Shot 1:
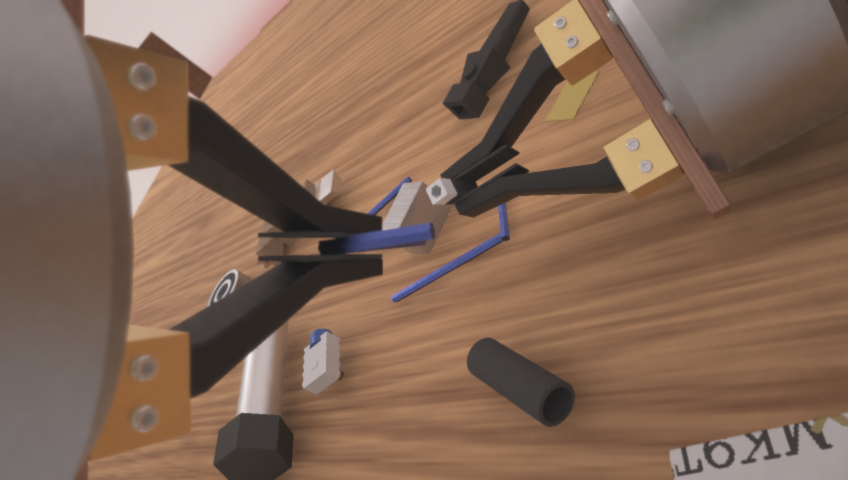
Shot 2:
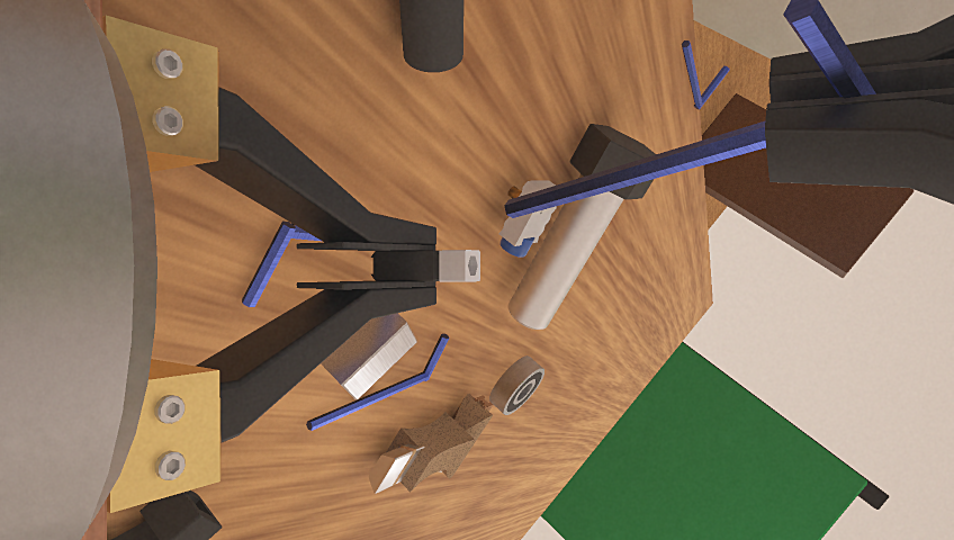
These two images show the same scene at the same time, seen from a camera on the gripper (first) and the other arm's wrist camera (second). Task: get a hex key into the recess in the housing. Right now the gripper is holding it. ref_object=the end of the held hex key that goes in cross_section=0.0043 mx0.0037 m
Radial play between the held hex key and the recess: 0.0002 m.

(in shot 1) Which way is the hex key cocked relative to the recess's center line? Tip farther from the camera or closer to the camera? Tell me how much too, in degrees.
21° farther
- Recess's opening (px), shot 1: (436, 191)

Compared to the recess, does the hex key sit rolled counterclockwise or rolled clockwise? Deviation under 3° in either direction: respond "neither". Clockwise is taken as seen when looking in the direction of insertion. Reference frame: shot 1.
Clockwise

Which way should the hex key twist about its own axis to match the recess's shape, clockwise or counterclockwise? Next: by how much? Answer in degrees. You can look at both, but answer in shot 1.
21° counterclockwise
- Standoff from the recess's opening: 4 mm
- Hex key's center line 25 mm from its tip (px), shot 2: (601, 182)
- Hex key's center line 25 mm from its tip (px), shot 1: (398, 242)
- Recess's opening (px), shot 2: (472, 265)

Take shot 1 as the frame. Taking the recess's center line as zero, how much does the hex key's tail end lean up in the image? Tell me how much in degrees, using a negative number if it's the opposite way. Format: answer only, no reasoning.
1

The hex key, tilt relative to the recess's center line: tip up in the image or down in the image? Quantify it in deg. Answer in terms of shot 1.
1° down
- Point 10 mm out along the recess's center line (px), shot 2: (516, 265)
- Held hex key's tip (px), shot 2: (509, 209)
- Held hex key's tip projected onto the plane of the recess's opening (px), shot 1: (427, 239)
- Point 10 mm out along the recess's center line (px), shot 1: (418, 190)
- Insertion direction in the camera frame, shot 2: [-0.91, -0.01, 0.42]
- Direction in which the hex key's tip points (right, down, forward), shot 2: [-0.71, 0.15, 0.69]

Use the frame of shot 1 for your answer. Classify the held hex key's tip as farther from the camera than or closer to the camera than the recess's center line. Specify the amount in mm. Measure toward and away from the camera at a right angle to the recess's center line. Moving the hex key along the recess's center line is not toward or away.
4 mm farther

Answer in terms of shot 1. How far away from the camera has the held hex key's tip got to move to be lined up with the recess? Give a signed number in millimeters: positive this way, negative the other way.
-4
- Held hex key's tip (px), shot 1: (421, 240)

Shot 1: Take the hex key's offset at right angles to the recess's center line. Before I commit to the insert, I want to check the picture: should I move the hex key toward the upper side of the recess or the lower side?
Move it toward the upper side in the picture.
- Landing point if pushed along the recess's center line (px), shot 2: (495, 209)
